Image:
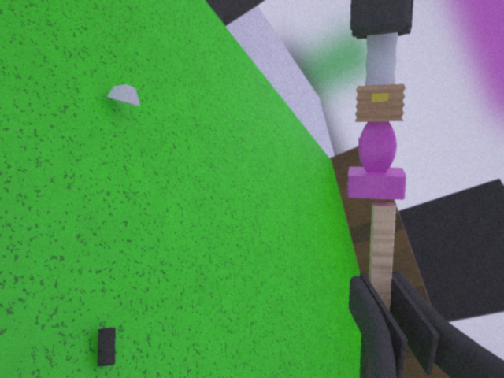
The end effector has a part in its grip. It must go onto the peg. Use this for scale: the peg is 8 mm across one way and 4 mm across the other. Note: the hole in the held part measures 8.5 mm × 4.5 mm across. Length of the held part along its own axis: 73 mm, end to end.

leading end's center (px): [375, 193]
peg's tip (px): [383, 204]
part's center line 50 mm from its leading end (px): [381, 51]
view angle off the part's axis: 75 degrees
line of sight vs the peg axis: 73 degrees
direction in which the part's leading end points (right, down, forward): [0.04, 0.97, 0.26]
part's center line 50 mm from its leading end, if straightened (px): [381, 51]
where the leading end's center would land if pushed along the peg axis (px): [374, 201]
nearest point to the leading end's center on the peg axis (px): [384, 195]

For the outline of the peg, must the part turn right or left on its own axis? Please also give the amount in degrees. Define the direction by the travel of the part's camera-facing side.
right, 9 degrees

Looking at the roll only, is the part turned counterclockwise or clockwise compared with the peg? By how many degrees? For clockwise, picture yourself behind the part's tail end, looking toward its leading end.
clockwise, 9 degrees

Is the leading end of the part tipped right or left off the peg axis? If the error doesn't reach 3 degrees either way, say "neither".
neither

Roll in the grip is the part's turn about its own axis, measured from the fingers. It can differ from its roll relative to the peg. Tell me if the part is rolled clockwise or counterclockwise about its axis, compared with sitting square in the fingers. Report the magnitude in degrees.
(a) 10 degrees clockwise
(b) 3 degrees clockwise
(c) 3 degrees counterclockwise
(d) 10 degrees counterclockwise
d

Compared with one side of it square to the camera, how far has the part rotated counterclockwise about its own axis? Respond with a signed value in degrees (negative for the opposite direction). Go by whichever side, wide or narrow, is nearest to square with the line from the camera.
2

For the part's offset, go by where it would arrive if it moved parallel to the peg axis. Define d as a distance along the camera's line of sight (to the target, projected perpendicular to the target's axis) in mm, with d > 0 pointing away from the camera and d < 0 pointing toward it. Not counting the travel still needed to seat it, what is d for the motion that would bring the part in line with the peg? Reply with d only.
-2.6

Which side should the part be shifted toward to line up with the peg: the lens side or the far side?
the lens side
